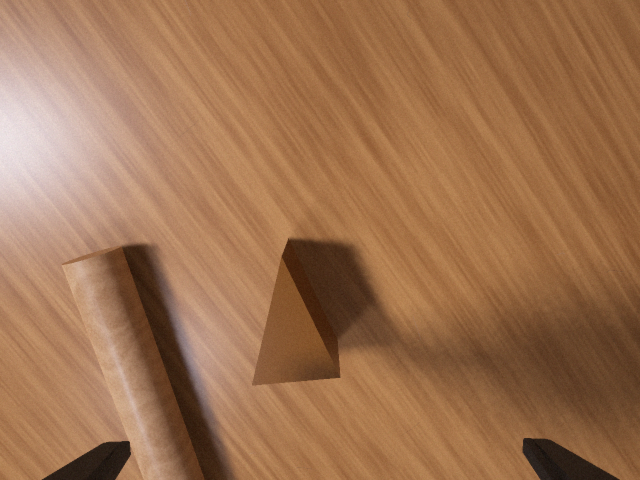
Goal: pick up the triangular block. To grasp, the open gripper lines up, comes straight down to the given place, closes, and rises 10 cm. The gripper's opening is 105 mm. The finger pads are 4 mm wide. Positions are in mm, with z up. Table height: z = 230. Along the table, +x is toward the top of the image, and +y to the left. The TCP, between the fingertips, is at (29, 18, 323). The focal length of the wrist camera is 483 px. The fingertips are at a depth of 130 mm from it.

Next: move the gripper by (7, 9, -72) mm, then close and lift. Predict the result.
It's held firmly, and lifts cleanly.
